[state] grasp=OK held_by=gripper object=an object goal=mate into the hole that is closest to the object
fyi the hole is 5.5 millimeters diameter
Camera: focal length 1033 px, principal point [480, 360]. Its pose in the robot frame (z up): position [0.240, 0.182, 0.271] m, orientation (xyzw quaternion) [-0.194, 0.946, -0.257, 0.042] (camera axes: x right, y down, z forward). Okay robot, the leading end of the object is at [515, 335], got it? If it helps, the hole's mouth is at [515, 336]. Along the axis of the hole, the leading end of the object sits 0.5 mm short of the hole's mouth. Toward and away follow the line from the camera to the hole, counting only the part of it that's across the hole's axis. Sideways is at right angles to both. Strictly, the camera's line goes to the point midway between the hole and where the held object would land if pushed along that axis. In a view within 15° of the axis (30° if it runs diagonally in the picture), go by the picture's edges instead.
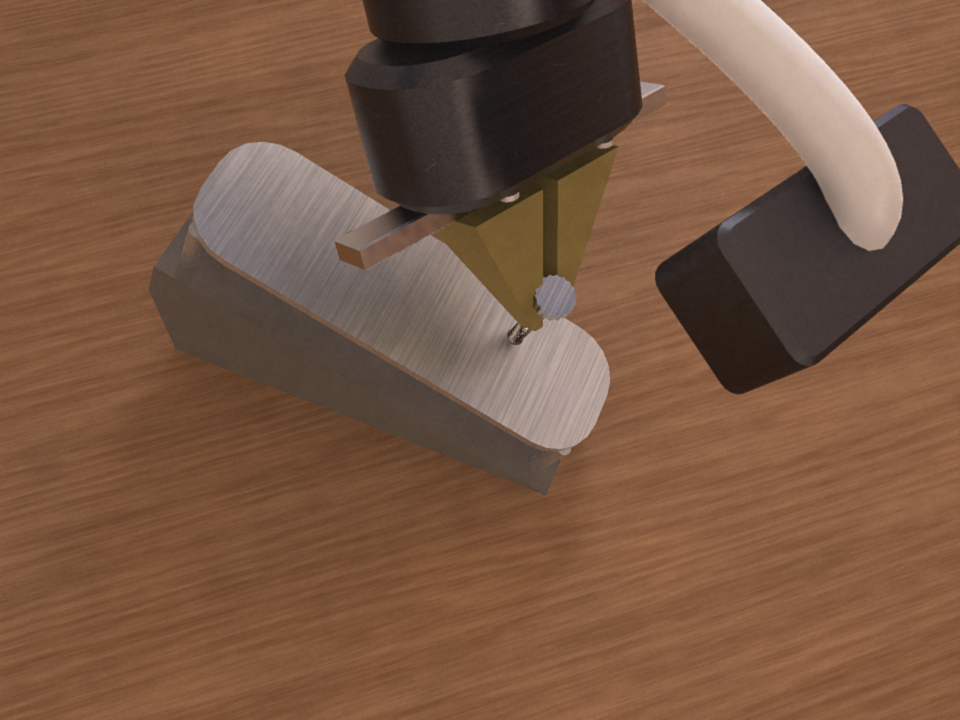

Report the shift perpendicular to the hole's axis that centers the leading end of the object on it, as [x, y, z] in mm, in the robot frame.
[-0.2, 0.0, -0.1]
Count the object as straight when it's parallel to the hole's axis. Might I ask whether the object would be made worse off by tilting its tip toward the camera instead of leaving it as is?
No
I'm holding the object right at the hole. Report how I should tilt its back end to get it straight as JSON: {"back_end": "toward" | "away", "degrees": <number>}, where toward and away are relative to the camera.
{"back_end": "away", "degrees": 8}
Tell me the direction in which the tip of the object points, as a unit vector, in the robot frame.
[0.31, -0.13, -0.94]
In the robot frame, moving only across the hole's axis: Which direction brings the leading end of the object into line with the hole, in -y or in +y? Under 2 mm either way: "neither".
neither
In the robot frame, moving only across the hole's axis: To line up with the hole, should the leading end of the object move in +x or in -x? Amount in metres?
-x, 0.0002 m
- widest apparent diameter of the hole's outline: 18 px
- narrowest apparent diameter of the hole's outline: 15 px
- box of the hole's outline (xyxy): [506, 328, 523, 345]
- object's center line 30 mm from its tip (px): [546, 305]
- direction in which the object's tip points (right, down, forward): [-0.25, 0.26, 0.93]
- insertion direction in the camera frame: [-0.36, 0.34, 0.87]
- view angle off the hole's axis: 32 deg
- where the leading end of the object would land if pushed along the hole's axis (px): [514, 336]
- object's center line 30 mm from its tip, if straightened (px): [557, 297]
